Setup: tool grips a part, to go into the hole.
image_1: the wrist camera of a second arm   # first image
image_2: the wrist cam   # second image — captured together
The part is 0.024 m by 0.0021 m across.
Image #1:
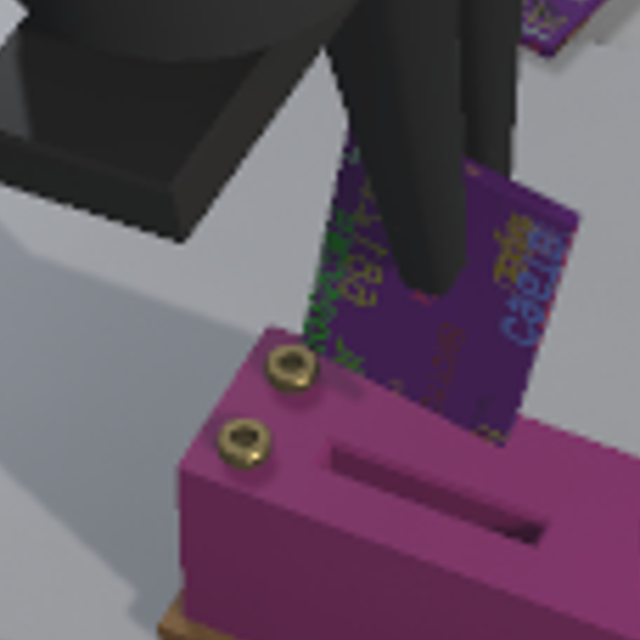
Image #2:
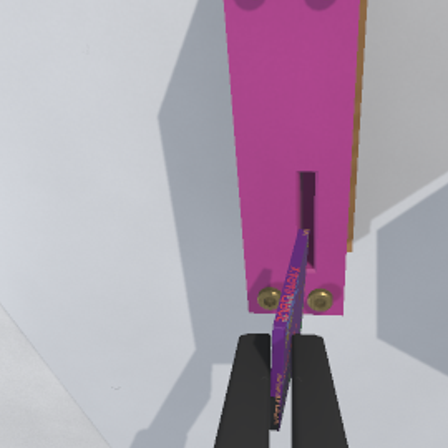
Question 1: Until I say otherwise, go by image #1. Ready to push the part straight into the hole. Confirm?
No. Tilt the part's rear end 8.5 degrees left, pivoting on its leading end. Twist it 3.2 degrees counterclockwise, as seen from its rear end. Move the part 3.4 mm right and 2.2 mm toward the camera. Then slide it straight in.
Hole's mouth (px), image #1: [431, 492]
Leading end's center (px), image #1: [404, 391]
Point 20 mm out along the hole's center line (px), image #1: [439, 365]
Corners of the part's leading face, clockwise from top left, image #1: [308, 333], [511, 437], [502, 450], [298, 345]
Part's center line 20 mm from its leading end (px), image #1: [441, 253]
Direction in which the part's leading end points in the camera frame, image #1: [-0.14, 0.59, 0.79]
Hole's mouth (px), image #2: [307, 225]
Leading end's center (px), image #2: [300, 280]
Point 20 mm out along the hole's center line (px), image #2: [302, 287]
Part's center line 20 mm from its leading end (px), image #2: [286, 340]
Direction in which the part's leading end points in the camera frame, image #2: [0.15, -0.65, 0.74]
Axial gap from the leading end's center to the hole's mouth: 13.3 mm
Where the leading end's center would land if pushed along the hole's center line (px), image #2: [303, 240]
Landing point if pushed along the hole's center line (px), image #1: [400, 474]
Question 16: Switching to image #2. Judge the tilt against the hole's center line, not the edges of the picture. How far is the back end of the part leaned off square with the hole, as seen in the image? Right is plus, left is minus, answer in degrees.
-5.0°
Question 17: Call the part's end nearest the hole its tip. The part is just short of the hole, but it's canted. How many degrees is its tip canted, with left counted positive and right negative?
-5.0°
